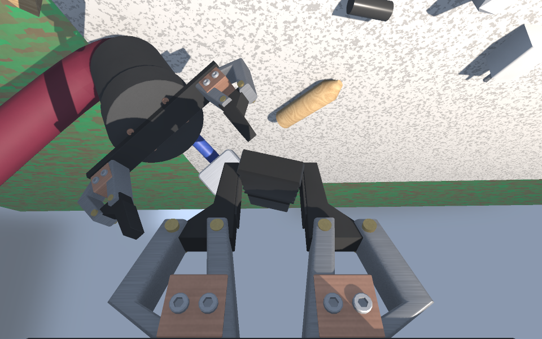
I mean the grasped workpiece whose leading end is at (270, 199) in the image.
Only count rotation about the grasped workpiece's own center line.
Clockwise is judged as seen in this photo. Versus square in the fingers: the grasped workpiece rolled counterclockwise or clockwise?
clockwise
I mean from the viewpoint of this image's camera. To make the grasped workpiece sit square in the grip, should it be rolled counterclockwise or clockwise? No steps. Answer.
counterclockwise
